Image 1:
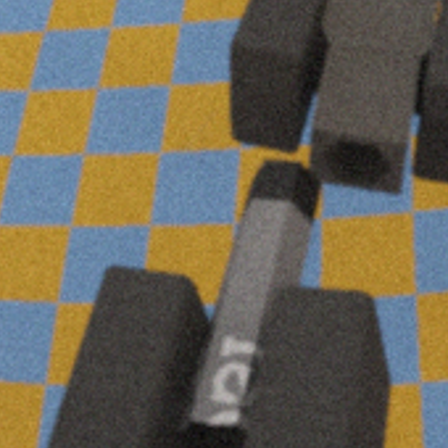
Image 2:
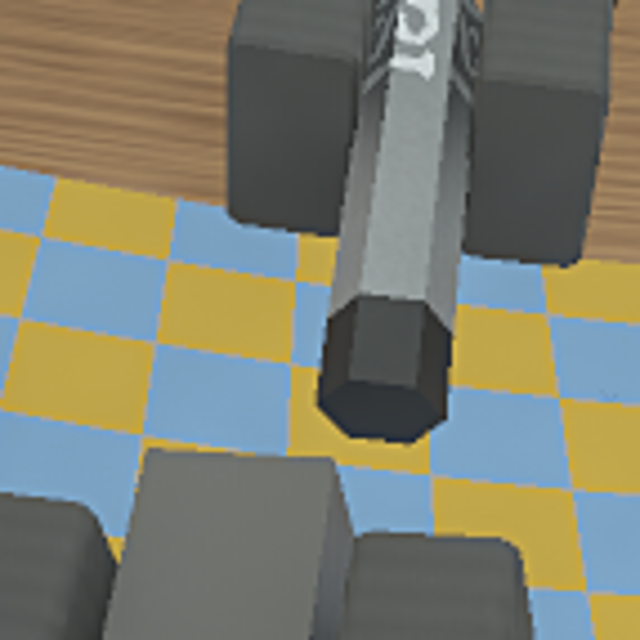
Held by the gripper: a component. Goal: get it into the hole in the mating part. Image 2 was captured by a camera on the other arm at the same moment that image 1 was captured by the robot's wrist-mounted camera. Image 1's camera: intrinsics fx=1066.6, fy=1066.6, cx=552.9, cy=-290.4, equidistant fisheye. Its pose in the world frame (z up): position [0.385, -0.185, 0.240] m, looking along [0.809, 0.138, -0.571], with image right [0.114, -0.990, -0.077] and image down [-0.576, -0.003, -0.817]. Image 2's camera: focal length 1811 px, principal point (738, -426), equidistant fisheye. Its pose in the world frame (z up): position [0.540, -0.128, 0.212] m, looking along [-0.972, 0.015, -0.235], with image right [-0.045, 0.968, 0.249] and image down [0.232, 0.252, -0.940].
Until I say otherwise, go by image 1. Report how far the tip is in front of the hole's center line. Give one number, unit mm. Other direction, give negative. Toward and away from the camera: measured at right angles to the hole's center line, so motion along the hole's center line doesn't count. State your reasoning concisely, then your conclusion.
Image 1: tip at (286, 182), hole at (356, 163)
Image 2: tip at (380, 412), hole at (255, 499)
Let g be the gap along the axis, d the offset away from image 1's camera, and s the offset to the right in image 1
s ≈ -8.2 mm
In image 1 it looks 4.2 mm out along the axis: 0.76 g + 0.65 d + 0.02 s = 4.2
In image 2 it looks 7.7 mm out along the axis: 0.83 g - 0.52 d - 0.2 s = 7.7
Solving: g = 6.6 mm, d = -1.1 mm
So: 1.1
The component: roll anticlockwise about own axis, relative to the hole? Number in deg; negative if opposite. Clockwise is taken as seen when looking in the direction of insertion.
10
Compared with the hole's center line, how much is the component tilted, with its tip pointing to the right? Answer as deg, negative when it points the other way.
1
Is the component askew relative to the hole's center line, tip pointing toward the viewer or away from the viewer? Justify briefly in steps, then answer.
Tip at (286, 182)
30 mm back along its center line: (239, 369)
If it were straight, that would be at (241, 383)
The difference has a component of 12.3 px toward the viewer
At about 4.22 px/mm, that's 12.3 / 4.22 = 2.9 mm
Its rear end leans asin(2.9 / 30) = 6° that way, so its tip points away from the viewer
So: away
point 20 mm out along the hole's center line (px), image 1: (335, 285)
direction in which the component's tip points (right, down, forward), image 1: [-0.02, -0.32, 0.95]
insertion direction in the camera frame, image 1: [-0.01, -0.41, 0.91]
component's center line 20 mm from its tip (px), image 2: (406, 192)
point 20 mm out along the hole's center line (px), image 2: (295, 285)
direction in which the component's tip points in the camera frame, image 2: [0.03, 0.52, -0.85]
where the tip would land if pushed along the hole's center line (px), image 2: (370, 490)
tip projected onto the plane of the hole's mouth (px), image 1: (295, 144)
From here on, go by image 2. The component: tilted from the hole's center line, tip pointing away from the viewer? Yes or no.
yes
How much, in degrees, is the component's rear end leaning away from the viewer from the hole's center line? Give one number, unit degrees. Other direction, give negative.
-6
